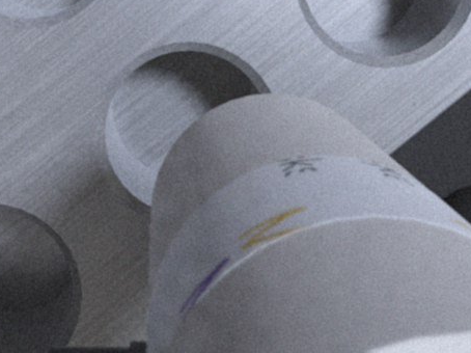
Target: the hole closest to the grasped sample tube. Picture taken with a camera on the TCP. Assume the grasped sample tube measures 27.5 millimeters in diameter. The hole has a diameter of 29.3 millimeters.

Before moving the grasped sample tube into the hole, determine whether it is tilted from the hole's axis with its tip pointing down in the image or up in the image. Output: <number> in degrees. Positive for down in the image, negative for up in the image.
0
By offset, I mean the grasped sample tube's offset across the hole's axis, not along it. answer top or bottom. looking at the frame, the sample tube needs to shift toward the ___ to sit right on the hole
bottom
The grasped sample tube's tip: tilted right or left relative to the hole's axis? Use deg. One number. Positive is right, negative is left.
0
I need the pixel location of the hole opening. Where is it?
(188, 135)
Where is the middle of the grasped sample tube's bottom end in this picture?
(269, 210)
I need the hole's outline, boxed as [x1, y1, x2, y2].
[104, 51, 271, 217]
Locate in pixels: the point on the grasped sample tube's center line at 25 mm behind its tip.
(315, 314)
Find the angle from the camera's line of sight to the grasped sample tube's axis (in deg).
21°
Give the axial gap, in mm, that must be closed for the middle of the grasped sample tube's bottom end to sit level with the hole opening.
Can't tell exactly when looking along the axis: roughly 36 to 51 mm. A look from the side would settle it.
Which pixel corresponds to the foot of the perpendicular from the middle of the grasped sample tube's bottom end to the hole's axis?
(204, 227)
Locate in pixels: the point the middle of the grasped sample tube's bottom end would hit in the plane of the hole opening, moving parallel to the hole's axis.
(231, 124)
